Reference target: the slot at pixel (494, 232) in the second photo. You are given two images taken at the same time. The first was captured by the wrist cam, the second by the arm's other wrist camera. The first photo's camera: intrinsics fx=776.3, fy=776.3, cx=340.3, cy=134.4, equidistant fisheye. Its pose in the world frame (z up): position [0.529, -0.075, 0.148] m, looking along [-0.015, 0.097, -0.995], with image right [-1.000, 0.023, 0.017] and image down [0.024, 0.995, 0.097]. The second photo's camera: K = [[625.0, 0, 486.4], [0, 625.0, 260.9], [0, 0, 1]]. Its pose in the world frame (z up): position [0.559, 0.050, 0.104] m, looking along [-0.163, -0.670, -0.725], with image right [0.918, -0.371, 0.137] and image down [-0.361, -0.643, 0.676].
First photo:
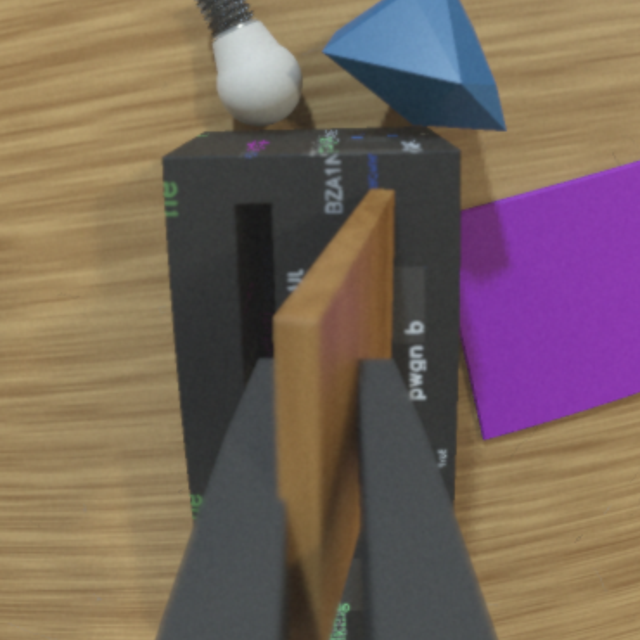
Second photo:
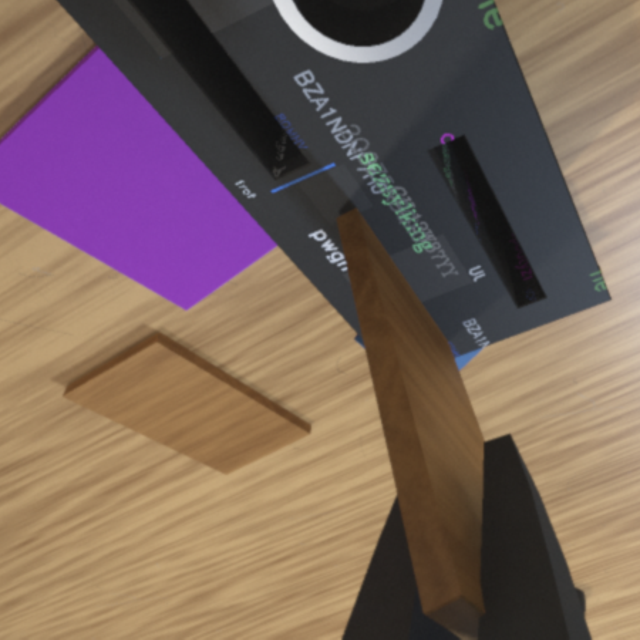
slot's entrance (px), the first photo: (258, 324)
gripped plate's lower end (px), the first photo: (380, 304)
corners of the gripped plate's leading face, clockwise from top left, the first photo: (371, 189), (394, 189), (389, 410), (368, 409)
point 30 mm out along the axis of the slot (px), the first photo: (241, 391)
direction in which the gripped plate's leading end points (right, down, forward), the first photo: [0.16, -0.10, 0.98]
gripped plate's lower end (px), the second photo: (398, 286)
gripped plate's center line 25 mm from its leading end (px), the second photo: (427, 378)
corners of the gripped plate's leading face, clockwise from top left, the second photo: (335, 217), (356, 207), (448, 342), (432, 350)
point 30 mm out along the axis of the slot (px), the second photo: (522, 355)
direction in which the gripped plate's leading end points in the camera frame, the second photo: [-0.30, -0.60, 0.74]
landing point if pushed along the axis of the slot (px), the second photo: (398, 285)
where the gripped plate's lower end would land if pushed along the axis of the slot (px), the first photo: (380, 303)

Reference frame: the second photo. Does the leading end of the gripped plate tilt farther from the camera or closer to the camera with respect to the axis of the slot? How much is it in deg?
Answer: 3.3° farther

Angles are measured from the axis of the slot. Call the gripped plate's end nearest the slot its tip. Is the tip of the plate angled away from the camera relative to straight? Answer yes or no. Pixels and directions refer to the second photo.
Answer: yes

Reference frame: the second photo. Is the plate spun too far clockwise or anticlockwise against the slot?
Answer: clockwise

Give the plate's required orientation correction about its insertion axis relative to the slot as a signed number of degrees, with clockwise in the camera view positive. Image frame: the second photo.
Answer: -1.5°

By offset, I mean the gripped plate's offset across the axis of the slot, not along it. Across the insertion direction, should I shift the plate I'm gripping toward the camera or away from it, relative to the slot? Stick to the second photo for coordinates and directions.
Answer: I should shift it toward the camera.

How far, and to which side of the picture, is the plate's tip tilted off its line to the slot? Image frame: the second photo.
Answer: 9.8° to the left

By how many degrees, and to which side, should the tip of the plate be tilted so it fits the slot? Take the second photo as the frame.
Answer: 9.8° to the right

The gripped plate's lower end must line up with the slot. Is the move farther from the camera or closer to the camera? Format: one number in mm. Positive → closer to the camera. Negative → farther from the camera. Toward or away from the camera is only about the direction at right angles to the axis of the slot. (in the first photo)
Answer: -4.7

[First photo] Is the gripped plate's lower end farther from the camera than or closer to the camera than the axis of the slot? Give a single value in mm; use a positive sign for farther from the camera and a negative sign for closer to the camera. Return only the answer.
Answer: -4.7
